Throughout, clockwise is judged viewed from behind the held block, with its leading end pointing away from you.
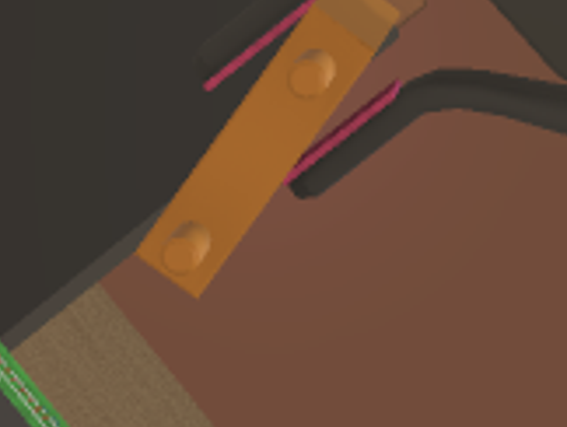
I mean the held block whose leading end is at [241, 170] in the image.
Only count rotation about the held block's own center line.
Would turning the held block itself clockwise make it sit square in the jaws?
No
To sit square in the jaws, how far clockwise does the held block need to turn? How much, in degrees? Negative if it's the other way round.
-15
